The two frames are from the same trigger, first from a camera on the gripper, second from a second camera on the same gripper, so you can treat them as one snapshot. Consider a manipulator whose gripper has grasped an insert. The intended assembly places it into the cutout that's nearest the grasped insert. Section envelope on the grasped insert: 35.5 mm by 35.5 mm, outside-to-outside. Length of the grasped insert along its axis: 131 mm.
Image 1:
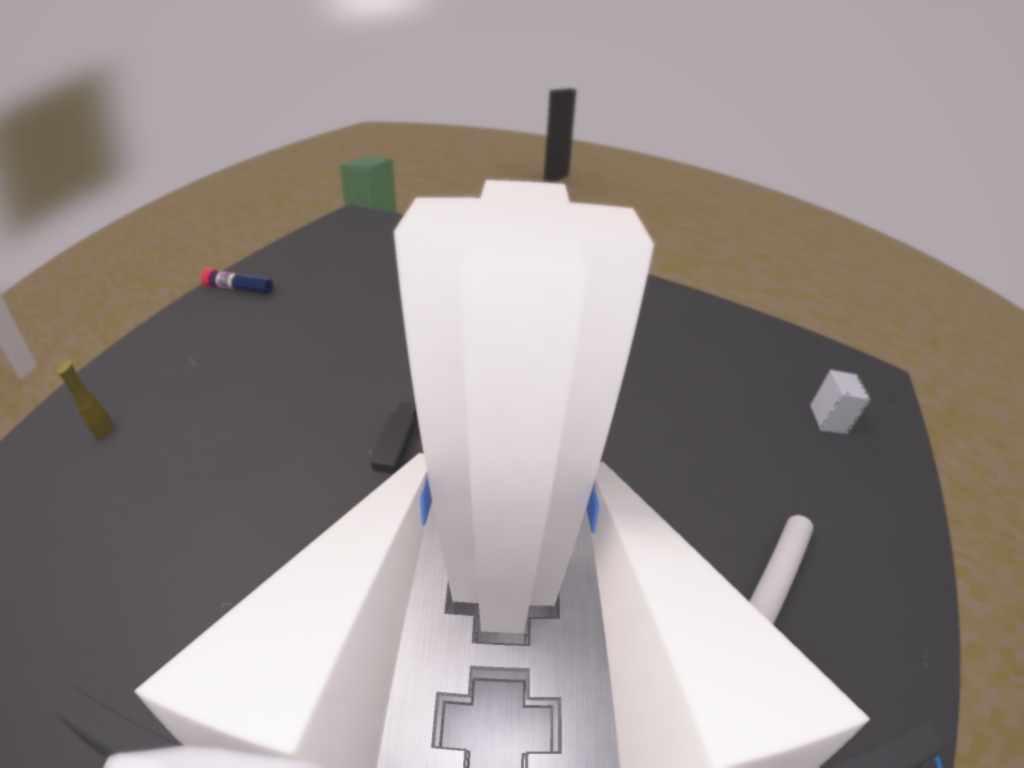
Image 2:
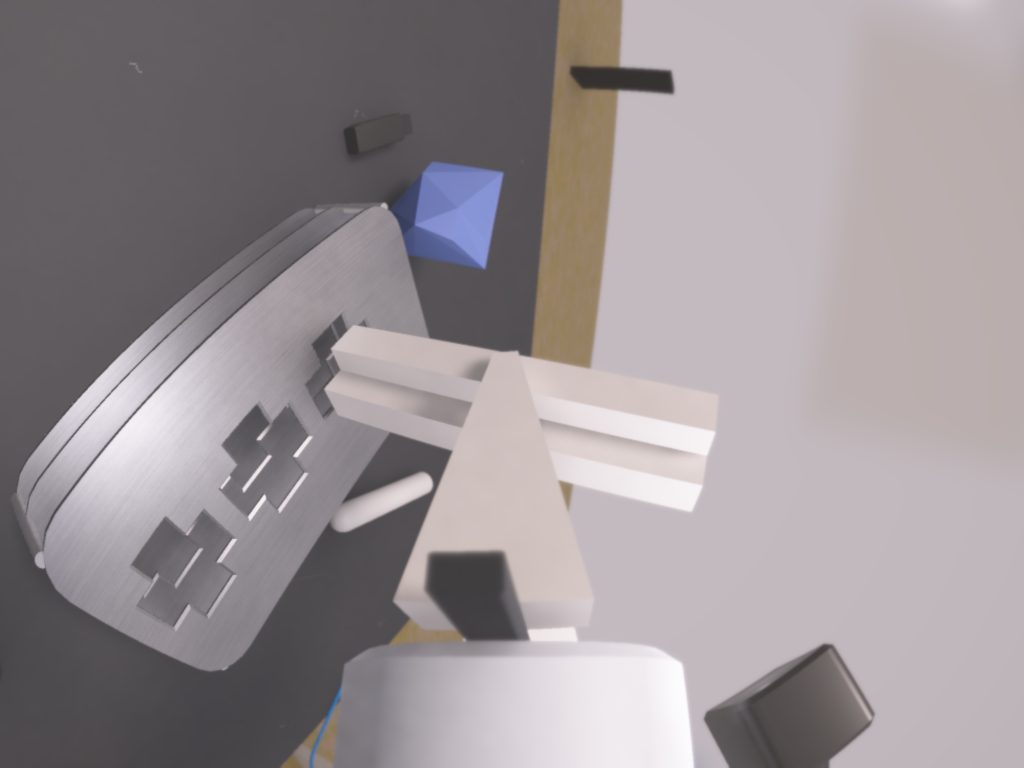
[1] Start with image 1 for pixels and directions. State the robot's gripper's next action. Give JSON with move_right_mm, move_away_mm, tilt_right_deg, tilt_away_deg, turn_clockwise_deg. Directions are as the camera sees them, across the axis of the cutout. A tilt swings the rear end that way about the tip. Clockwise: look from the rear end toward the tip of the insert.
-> {"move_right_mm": -0.2, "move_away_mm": 0.1, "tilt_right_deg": 0, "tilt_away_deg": 0, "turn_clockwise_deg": 0}
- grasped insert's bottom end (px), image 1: (504, 586)
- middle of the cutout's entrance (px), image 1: (503, 592)
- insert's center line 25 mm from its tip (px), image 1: (505, 556)
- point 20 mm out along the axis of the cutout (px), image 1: (504, 570)
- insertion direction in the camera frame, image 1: [-0.04, 0.75, 0.66]
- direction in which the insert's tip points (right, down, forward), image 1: [-0.04, 0.75, 0.66]
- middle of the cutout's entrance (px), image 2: (345, 367)
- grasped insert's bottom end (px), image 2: (357, 371)
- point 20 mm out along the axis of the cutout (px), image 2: (383, 377)
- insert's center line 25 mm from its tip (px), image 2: (407, 383)
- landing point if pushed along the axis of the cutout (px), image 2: (345, 368)
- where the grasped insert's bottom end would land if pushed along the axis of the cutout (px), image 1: (503, 592)

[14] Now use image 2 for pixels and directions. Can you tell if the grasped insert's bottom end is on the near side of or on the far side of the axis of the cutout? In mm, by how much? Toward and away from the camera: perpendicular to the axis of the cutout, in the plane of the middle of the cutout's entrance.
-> 0.1 mm to the far side
